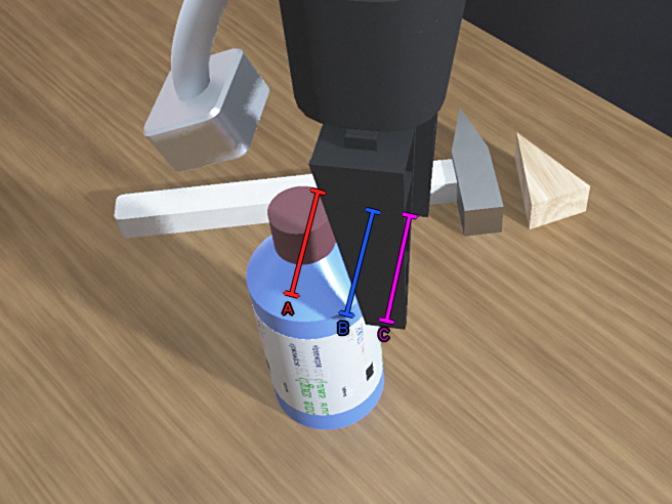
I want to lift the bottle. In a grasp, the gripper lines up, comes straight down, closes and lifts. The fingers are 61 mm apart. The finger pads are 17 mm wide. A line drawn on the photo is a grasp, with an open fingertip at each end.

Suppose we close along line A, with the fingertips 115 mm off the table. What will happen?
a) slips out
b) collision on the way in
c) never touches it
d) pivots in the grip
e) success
e
